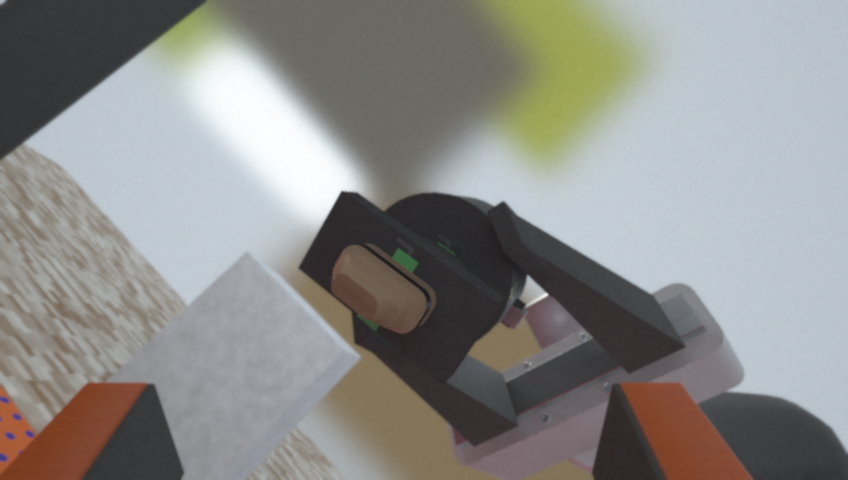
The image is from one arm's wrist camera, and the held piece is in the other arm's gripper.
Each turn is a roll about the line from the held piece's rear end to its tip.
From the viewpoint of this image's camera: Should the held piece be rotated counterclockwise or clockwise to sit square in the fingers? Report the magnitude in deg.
Clockwise, 24°
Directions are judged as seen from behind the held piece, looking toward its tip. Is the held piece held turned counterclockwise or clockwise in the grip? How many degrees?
Clockwise, 24°
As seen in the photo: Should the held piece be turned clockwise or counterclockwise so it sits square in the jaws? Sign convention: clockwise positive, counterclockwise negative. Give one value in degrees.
+24
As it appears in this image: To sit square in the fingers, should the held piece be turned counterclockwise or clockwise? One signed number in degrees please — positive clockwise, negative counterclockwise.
+24
